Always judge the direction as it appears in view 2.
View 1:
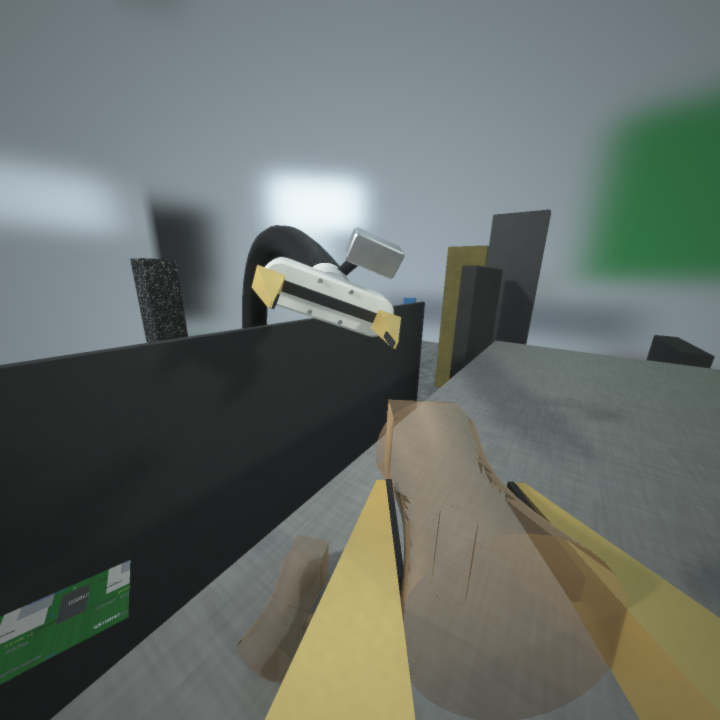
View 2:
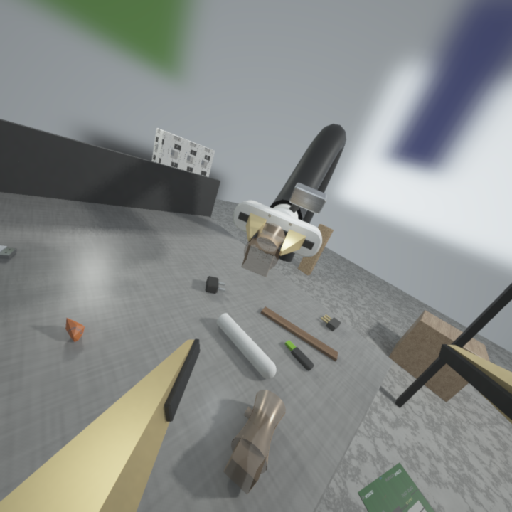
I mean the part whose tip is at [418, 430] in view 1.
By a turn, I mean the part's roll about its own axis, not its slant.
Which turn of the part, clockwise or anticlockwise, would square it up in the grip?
clockwise
